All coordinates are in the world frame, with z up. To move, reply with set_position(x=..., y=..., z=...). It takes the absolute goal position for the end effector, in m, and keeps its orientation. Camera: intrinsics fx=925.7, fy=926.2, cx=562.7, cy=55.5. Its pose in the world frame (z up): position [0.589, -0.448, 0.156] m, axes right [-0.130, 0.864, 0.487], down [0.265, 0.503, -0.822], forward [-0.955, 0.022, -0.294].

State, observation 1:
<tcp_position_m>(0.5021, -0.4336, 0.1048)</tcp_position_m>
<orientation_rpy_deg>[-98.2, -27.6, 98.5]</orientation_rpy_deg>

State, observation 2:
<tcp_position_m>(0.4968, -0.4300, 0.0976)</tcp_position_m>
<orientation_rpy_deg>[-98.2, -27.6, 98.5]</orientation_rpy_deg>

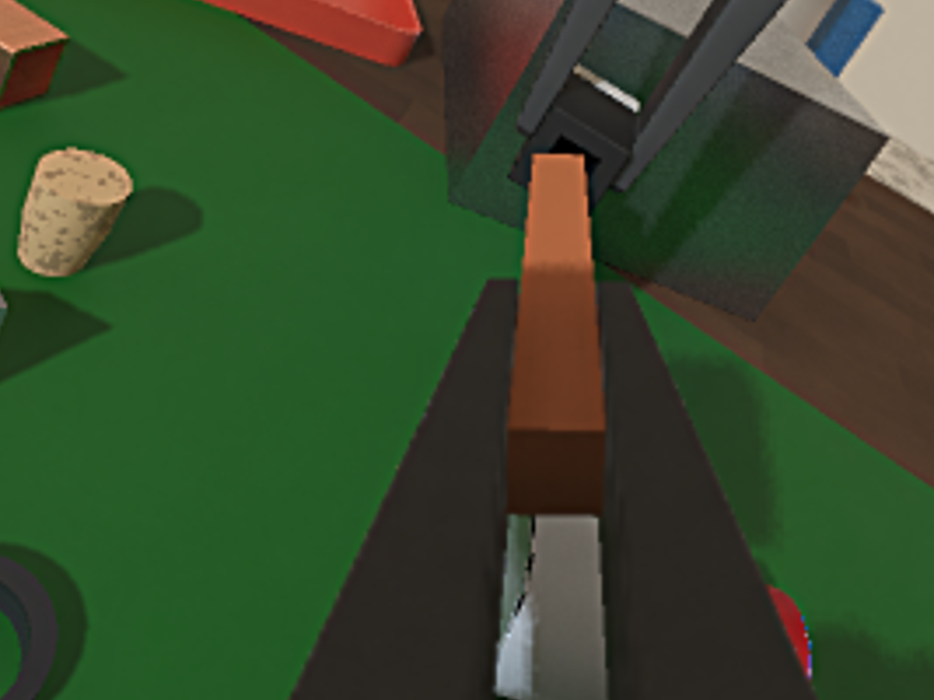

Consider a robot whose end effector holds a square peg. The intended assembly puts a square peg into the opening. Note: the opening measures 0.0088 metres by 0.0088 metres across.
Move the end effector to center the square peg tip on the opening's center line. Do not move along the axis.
set_position(x=0.4968, y=-0.4287, z=0.0971)
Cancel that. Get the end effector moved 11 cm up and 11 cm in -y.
set_position(x=0.4968, y=-0.5400, z=0.2076)
